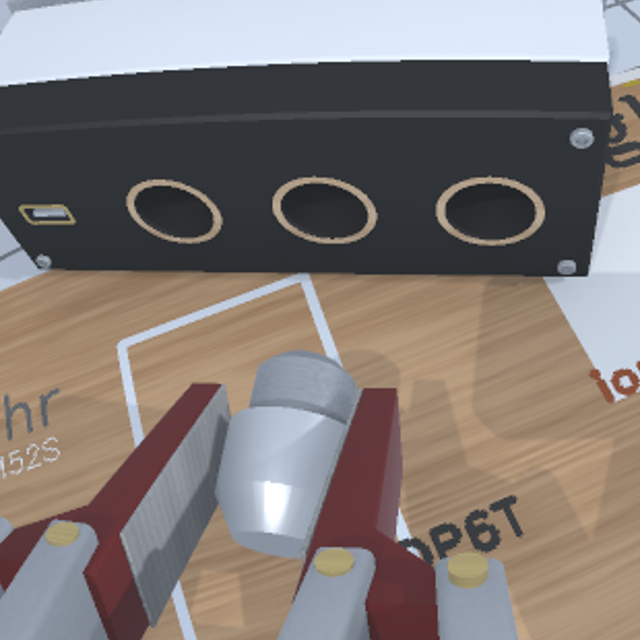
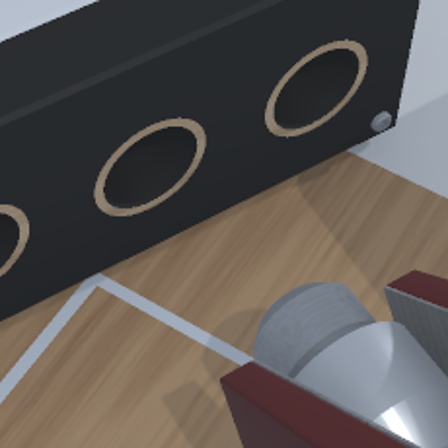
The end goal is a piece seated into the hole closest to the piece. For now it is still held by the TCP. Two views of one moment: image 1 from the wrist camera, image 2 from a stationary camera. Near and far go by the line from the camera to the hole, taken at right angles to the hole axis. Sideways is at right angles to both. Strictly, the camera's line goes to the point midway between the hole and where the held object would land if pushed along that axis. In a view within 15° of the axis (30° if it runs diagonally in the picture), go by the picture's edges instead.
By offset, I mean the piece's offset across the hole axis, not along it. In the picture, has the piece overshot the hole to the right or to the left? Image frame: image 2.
It has overshot to the right.

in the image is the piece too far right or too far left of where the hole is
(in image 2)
too far right

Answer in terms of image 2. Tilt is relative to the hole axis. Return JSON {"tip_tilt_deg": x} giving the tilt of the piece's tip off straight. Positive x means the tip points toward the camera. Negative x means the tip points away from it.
{"tip_tilt_deg": -2}

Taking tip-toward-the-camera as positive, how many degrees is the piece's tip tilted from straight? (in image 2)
-2 degrees
